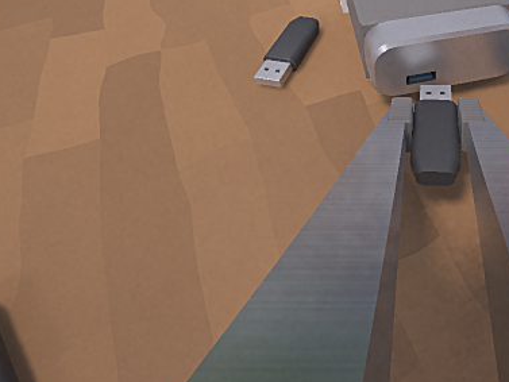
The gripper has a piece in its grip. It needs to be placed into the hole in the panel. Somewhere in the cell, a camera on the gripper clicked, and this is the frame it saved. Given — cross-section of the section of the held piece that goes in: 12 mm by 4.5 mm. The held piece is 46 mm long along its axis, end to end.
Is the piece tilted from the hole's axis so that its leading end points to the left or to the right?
right

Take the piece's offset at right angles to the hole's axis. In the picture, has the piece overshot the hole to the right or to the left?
It has overshot to the right.

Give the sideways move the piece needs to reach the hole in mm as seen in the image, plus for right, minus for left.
-3.5 mm

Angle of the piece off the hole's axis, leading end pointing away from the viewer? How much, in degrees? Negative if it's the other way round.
15

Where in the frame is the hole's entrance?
[421, 78]

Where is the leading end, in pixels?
[435, 89]

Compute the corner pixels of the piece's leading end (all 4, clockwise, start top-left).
[420, 84], [450, 84], [450, 94], [420, 93]

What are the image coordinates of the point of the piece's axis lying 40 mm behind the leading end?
[435, 163]

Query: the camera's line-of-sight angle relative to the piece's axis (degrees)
35 degrees

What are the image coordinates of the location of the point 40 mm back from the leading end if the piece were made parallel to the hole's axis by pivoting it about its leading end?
[471, 173]

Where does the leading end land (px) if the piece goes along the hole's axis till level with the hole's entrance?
[429, 75]
